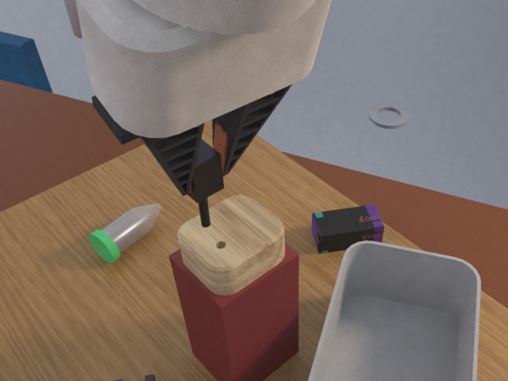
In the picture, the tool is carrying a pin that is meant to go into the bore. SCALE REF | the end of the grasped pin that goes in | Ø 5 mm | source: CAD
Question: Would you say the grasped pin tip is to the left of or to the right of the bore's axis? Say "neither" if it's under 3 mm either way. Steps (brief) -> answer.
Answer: Leading end at [206, 224], bore at [220, 244]
Gap along the axis ≈ 22.4 mm
Pushed straight in, it lands at [210, 252]
Its miss has a component of 11.2 px to the left
Scale that way ≈ 1.79 px/mm
Offset = 11.2 / 1.79 = 6.3 mm
Answer: Left
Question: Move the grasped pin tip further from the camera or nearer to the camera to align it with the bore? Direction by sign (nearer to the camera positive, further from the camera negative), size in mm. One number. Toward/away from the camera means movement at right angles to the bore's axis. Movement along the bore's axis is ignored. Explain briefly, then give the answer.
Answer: Leading end at [206, 224], bore at [220, 244]
Gap along the axis ≈ 22.4 mm
Pushed straight in, it lands at [210, 252]
Its miss has a component of 6.1 px nearer to the camera
Scale that way ≈ 1.3 px/mm
Offset = 6.1 / 1.3 = 4.7 mm
Answer: -4.7
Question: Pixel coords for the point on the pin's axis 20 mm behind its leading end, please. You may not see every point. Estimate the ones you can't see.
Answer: [202, 197]
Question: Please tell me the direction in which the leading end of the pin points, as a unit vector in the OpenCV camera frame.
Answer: [-0.04, 0.70, 0.71]
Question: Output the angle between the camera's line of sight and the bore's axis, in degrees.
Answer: 43 deg
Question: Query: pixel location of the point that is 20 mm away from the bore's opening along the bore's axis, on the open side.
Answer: [217, 220]
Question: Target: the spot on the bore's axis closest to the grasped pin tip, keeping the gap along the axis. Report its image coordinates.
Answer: [216, 216]
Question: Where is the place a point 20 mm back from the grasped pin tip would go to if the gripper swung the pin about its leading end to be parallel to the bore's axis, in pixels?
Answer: [201, 197]
